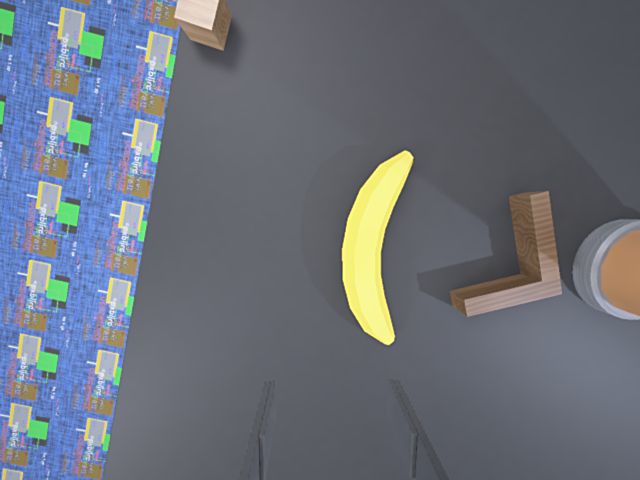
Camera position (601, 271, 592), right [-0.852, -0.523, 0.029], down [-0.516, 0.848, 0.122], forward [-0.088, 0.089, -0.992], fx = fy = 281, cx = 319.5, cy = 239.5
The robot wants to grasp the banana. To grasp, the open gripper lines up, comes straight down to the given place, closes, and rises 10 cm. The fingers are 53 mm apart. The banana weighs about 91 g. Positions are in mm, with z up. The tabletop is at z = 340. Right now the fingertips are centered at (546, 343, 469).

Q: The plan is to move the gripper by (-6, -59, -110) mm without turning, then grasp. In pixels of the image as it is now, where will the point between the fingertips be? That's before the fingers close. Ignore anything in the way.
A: (365, 257)

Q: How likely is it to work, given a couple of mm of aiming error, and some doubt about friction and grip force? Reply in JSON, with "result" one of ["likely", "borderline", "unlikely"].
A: {"result": "borderline"}
